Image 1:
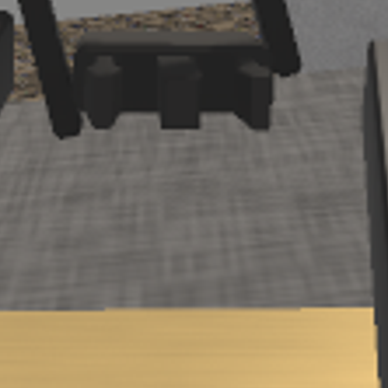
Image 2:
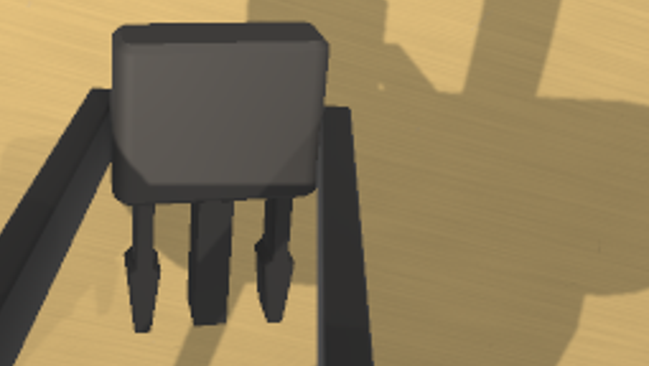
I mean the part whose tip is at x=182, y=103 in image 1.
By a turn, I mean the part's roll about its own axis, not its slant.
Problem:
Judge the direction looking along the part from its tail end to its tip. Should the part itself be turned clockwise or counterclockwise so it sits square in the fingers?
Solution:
clockwise

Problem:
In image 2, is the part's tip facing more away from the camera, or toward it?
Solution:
away

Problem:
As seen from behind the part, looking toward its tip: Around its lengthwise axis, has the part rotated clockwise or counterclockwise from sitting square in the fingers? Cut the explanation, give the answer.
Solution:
counterclockwise
